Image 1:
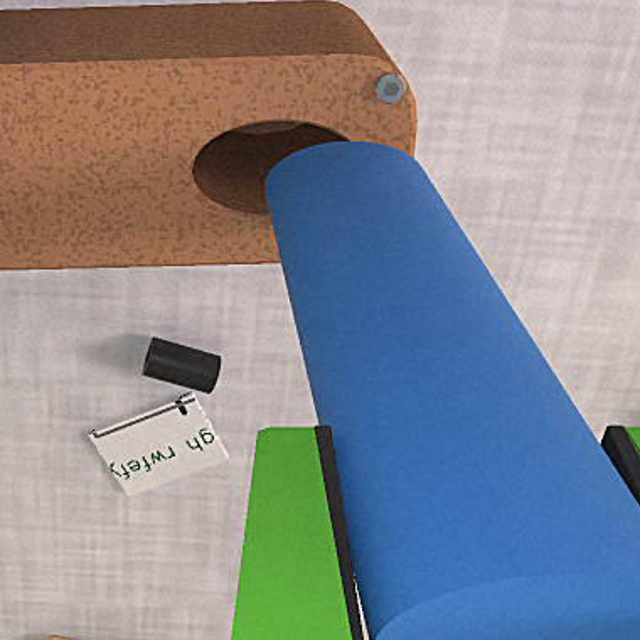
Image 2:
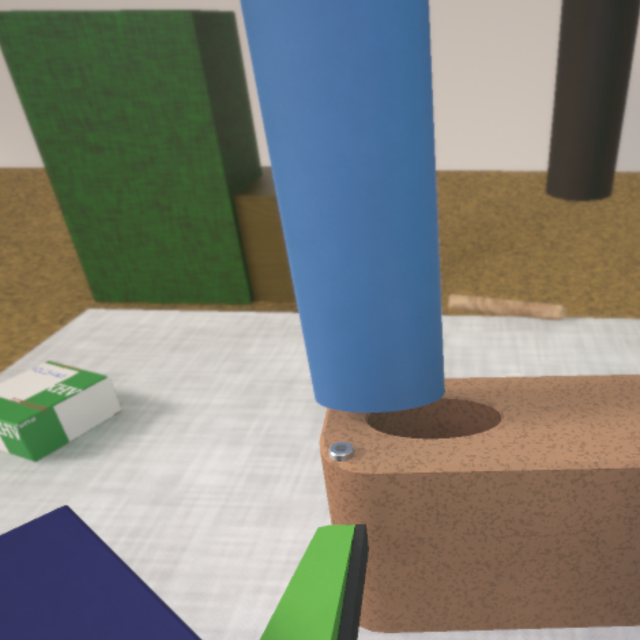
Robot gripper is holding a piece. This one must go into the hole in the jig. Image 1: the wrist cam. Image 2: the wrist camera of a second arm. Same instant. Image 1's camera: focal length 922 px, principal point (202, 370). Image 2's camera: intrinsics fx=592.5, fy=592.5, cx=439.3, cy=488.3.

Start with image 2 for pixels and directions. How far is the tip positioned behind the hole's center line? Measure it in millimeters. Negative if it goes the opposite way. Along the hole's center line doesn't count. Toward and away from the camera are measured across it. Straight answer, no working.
2
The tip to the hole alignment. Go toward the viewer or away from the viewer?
Toward
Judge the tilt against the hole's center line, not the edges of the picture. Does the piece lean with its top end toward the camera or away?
away
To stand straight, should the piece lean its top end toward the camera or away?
toward
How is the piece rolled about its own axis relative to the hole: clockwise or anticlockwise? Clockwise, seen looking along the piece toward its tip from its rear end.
Clockwise
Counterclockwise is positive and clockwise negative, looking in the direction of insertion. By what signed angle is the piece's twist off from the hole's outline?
-2°
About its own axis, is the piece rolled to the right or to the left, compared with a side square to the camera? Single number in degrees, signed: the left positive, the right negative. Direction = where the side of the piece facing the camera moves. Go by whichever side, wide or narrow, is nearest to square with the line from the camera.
8
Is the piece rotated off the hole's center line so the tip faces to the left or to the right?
Right
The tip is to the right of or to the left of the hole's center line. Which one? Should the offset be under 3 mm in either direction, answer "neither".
Left
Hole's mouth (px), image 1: (275, 170)
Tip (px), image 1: (345, 185)
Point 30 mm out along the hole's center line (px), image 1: (288, 237)
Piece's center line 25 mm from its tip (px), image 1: (372, 248)
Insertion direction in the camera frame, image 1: [0.00, -0.52, 0.85]
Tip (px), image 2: (379, 394)
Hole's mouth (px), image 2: (434, 415)
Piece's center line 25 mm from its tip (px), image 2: (366, 278)
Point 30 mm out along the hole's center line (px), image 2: (433, 280)
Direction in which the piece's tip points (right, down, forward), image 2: [0.04, 0.80, 0.60]
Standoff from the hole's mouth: 5 mm
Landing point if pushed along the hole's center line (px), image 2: (381, 413)
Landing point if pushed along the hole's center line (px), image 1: (341, 175)
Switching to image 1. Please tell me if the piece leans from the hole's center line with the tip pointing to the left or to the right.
Left
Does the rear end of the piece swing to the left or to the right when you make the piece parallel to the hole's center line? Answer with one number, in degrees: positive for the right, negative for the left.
-2
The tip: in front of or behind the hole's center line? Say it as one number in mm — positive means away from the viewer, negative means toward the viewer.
5
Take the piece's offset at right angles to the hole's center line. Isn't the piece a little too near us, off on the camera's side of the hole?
No
